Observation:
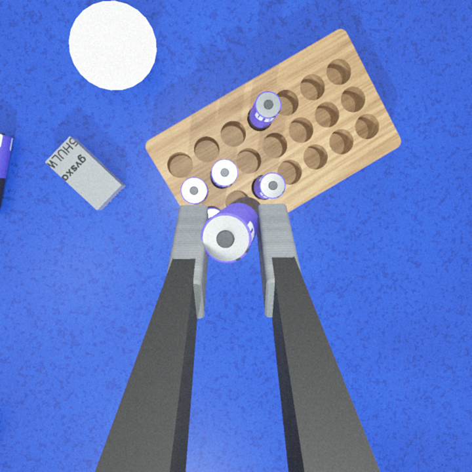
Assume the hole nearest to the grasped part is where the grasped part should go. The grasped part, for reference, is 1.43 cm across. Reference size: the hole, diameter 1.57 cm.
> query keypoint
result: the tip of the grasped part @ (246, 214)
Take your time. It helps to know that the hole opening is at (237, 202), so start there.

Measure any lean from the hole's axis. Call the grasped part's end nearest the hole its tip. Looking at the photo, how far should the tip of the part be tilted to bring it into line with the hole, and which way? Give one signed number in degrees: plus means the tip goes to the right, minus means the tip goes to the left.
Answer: -12°
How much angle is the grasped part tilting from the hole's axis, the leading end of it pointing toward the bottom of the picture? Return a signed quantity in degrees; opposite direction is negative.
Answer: -5
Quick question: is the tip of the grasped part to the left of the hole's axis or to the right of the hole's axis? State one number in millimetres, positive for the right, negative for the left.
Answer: -3.1
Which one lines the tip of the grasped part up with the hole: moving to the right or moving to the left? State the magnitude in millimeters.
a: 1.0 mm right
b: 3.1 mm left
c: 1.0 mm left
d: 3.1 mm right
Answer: d
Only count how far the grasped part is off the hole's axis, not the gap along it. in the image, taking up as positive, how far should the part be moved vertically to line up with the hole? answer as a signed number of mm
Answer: +3.8 mm
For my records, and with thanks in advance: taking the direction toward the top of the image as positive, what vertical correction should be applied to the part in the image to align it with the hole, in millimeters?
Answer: +3.8 mm
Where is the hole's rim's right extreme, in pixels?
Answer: (250, 202)
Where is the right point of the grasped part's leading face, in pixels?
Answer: (264, 214)
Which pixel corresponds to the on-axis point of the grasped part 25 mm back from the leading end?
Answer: (238, 224)
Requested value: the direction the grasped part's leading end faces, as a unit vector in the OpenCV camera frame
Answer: [0.14, -0.19, 0.97]
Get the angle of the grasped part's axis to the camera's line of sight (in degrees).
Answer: 10°
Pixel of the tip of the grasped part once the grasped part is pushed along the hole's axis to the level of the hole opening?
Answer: (232, 209)
